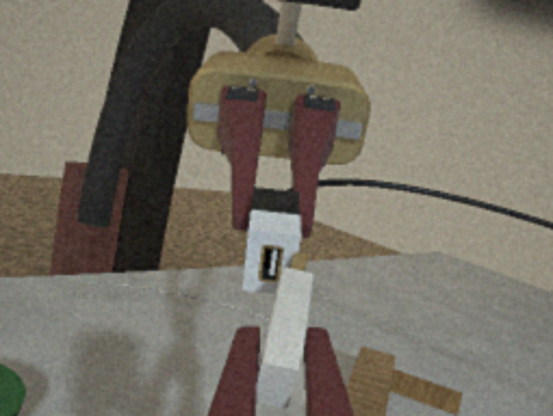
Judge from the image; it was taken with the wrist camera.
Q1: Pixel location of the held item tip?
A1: (297, 268)
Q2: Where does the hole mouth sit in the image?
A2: (270, 264)
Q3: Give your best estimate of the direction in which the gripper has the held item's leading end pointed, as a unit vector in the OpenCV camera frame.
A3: [0.13, -0.49, 0.86]
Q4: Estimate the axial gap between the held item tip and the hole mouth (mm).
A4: 0.5 mm
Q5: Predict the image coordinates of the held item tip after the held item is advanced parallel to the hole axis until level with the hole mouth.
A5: (297, 267)
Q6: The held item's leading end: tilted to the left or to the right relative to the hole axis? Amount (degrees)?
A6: Right, 7°
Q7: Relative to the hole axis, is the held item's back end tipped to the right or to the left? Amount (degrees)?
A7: Left, 7°
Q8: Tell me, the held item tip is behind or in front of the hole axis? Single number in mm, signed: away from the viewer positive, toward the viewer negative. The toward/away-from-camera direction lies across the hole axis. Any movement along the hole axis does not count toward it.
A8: 1.1
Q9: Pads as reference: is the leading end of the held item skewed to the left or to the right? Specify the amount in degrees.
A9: Right, 7°
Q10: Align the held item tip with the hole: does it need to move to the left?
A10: Yes
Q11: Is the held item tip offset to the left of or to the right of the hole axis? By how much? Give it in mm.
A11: Right, 8.7 mm
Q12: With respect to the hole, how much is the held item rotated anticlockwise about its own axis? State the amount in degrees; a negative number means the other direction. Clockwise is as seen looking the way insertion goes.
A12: -2
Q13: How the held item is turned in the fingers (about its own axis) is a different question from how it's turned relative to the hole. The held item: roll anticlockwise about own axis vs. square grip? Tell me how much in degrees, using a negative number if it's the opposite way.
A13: -9
